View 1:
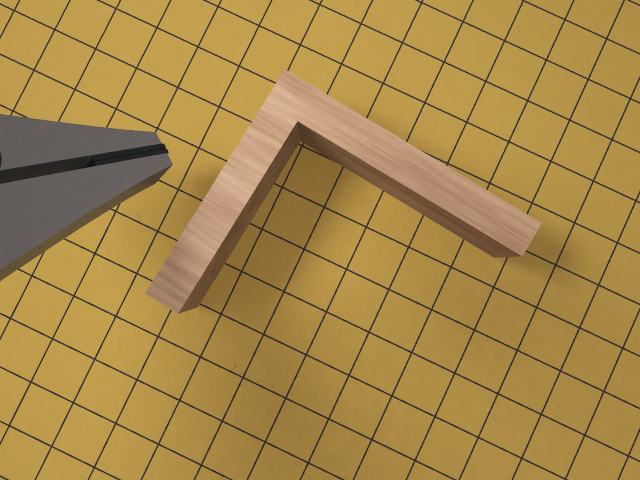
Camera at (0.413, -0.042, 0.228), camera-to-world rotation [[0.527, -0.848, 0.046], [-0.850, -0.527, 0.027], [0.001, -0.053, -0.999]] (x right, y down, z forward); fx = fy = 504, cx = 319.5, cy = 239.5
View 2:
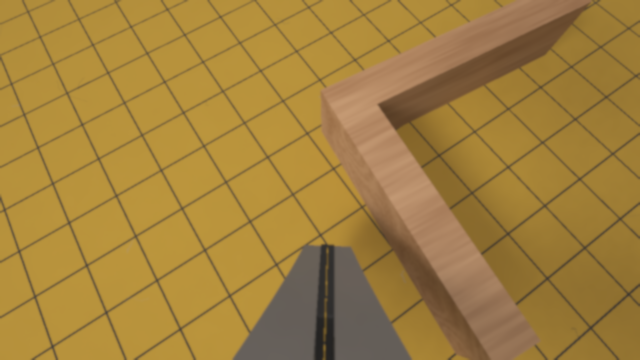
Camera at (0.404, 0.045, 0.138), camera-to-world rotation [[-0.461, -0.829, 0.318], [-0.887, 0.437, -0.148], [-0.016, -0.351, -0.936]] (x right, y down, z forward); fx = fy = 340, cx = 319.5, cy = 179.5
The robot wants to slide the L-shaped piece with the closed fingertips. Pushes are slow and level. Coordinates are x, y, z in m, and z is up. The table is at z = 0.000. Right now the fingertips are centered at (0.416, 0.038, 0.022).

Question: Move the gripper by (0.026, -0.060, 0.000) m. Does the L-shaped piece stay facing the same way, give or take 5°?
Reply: Yes.

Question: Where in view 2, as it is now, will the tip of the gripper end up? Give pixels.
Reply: (433, 128)

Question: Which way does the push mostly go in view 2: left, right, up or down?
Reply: up

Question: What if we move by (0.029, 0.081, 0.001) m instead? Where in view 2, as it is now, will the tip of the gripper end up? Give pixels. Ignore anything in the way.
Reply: (62, 301)

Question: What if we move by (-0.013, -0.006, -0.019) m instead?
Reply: (358, 294)
